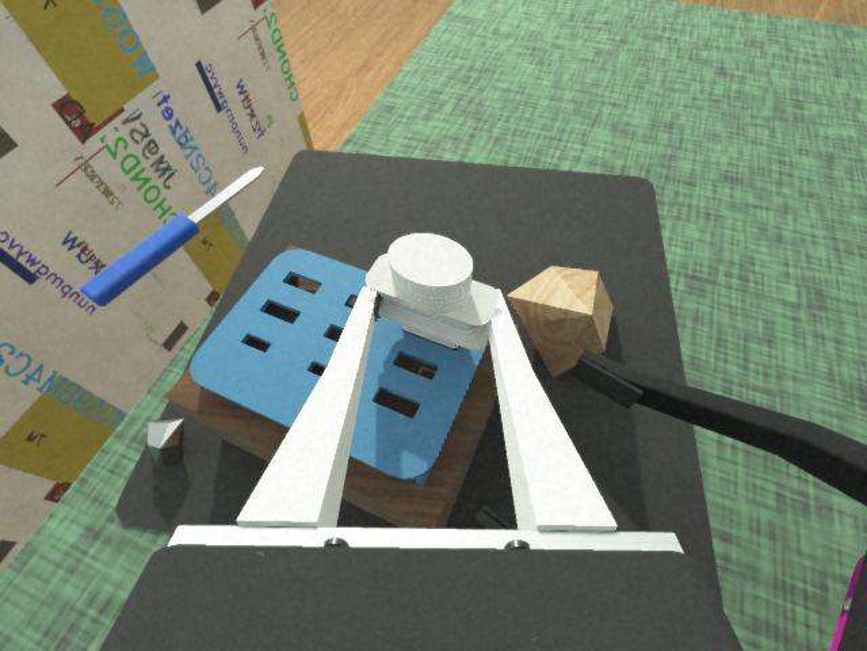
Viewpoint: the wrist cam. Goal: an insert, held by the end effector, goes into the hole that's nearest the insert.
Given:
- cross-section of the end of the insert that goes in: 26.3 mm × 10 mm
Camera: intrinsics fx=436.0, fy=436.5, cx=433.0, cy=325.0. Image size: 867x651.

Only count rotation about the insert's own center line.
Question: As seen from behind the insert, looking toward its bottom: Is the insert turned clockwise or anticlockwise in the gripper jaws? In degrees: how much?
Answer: 24° clockwise
